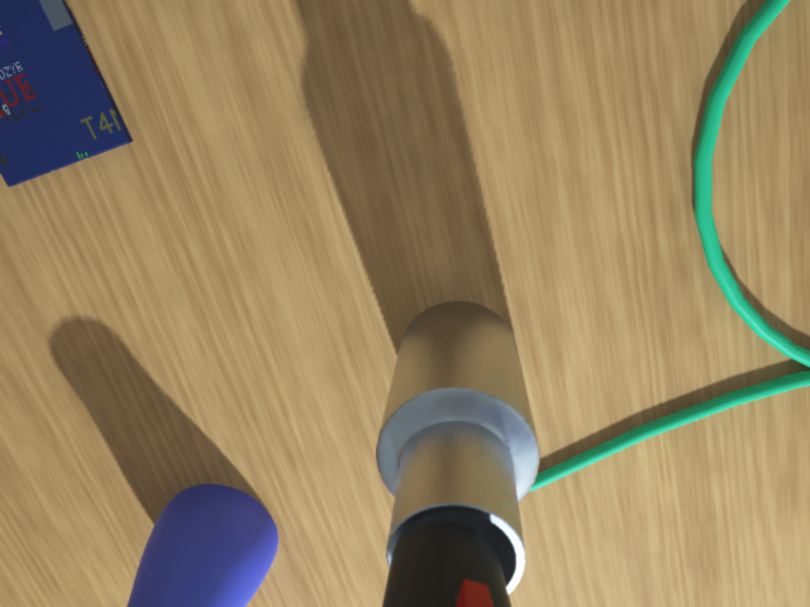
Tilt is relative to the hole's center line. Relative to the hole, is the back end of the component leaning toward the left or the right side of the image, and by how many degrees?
Toward the right side, 3 degrees
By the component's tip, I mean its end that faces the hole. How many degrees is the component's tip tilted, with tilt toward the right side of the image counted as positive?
-3°
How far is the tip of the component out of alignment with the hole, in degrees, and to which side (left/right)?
3 degrees, left
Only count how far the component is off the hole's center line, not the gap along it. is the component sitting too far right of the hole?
no
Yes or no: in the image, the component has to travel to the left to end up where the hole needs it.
No
